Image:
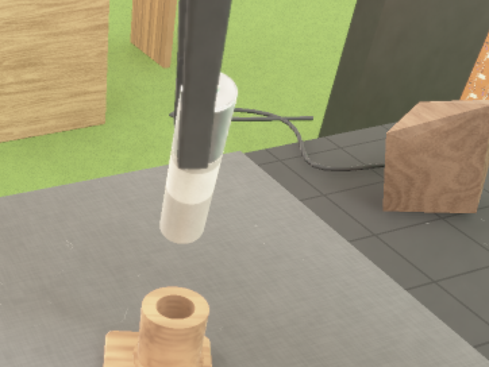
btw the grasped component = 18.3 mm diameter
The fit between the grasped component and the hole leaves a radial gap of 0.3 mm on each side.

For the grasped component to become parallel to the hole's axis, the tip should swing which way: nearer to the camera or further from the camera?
nearer
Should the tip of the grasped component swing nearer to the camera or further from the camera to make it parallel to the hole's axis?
nearer
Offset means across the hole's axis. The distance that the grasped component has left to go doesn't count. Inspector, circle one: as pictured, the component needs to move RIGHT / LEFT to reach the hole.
Right
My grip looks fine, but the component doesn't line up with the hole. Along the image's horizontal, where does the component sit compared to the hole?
To the left of it.
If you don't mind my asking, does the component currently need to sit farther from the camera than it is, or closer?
farther
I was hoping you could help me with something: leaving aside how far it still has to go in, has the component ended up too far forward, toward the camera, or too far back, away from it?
forward
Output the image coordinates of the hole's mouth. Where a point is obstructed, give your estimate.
(175, 306)
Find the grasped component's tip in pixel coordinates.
(181, 226)
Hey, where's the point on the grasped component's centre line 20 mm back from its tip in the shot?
(188, 191)
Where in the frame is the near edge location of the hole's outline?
(173, 319)
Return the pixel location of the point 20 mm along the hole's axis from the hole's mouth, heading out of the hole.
(180, 271)
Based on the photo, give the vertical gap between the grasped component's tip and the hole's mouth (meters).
0.0476
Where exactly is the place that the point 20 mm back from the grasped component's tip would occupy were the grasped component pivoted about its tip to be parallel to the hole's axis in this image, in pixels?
(188, 180)
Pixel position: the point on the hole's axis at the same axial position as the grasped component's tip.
(188, 215)
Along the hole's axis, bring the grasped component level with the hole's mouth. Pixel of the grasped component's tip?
(169, 317)
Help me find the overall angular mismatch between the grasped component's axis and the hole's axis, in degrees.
19
